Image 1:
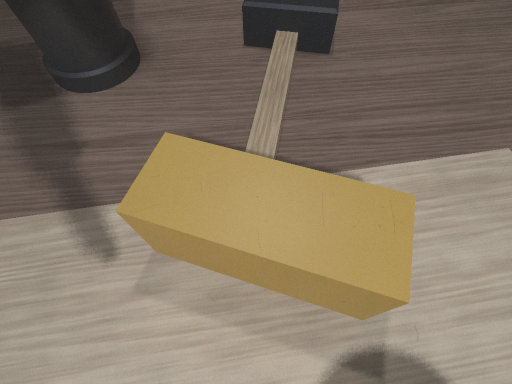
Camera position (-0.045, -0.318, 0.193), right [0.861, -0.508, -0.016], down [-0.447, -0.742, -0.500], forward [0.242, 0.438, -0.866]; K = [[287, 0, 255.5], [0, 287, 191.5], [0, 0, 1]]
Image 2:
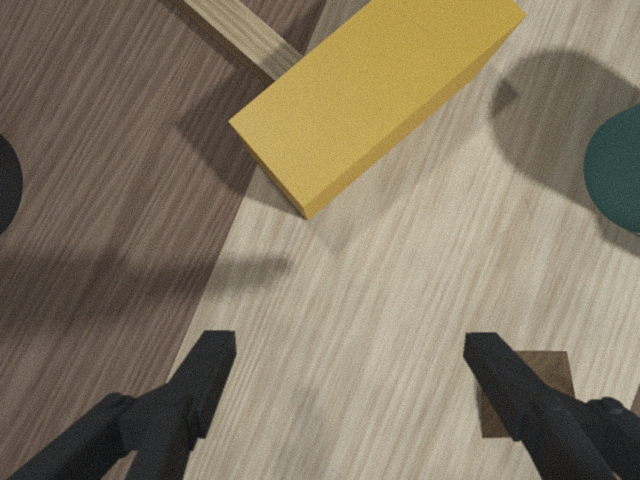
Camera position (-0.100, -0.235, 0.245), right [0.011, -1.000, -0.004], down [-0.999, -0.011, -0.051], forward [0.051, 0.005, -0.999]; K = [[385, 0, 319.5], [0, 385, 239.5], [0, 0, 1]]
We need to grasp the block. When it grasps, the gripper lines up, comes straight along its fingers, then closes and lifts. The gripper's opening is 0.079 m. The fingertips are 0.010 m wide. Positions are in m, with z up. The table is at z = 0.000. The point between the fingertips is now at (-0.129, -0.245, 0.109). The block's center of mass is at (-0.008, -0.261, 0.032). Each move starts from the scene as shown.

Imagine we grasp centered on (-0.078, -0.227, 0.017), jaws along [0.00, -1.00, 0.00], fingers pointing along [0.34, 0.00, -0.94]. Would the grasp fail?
Yes

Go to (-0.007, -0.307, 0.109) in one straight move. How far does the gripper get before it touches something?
All the way

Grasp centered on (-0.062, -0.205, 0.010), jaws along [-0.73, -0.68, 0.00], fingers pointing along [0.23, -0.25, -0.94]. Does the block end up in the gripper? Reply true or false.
false

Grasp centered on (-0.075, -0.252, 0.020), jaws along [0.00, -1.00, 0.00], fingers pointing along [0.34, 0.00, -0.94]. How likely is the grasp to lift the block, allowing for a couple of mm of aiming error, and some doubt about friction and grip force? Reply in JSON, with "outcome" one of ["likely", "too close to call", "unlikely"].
{"outcome": "unlikely"}

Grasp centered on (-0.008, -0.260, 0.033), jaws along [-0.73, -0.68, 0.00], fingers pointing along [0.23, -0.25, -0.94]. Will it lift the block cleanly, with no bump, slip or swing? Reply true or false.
true

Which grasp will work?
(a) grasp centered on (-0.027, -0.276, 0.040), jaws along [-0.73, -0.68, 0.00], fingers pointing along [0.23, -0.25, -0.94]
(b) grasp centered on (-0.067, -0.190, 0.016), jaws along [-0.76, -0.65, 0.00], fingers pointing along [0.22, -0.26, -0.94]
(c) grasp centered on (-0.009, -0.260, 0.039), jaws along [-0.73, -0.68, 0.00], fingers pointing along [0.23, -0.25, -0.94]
(c)
